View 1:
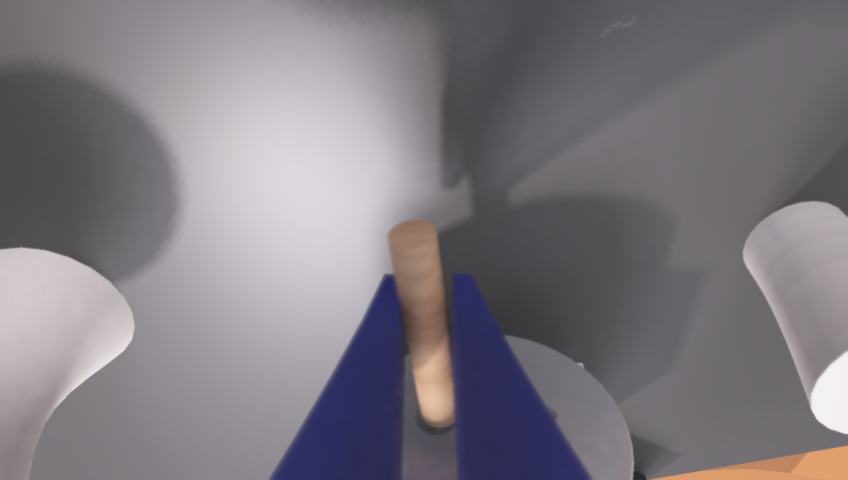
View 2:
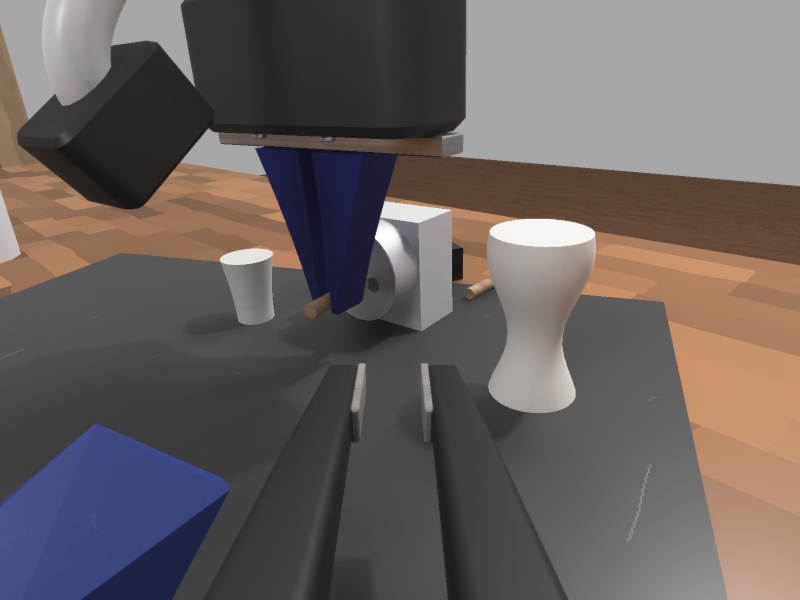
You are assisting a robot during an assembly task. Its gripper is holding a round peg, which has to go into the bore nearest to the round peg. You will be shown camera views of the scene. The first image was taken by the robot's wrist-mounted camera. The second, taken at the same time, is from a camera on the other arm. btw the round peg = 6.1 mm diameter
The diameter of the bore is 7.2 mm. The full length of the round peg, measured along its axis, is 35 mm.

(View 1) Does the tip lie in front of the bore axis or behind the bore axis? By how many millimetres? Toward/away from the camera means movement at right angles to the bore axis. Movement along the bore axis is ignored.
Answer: In front, 3.2 mm

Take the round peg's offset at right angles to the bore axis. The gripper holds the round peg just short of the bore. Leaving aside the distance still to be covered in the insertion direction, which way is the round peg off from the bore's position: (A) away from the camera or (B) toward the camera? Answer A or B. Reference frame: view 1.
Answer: B

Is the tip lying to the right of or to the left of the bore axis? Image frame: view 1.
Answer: Right

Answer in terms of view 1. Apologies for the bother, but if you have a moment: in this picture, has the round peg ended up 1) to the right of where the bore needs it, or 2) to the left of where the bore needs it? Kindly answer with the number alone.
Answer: 1

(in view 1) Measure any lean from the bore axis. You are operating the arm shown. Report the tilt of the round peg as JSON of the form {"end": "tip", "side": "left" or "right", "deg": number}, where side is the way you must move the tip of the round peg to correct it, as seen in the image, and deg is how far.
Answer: {"end": "tip", "side": "left", "deg": 6}

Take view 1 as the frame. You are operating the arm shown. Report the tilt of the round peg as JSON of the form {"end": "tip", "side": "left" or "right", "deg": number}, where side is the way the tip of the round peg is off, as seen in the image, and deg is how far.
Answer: {"end": "tip", "side": "right", "deg": 6}

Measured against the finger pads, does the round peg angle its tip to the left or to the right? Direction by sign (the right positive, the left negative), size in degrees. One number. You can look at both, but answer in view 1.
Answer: 6

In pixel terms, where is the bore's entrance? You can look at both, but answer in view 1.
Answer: (436, 416)

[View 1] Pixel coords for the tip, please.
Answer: (440, 410)

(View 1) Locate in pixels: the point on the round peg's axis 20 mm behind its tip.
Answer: (425, 319)

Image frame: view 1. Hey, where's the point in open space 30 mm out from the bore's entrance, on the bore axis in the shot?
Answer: (436, 279)

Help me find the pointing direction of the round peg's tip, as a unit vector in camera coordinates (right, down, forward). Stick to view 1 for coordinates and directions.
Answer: [0.12, 0.79, 0.60]

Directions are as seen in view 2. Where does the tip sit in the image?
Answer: (362, 282)

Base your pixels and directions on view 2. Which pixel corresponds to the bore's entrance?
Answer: (372, 285)

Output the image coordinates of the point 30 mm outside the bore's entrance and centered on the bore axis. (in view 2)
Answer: (323, 308)

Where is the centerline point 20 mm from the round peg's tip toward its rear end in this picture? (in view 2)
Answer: (333, 298)

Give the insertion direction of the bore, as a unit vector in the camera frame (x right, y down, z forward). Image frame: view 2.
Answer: [0.61, -0.33, 0.72]

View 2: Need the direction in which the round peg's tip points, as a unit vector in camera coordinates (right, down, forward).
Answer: [0.52, -0.35, 0.78]

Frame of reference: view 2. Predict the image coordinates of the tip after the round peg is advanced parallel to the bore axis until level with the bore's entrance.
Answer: (371, 278)

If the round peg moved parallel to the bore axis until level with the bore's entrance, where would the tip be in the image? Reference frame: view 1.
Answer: (440, 432)
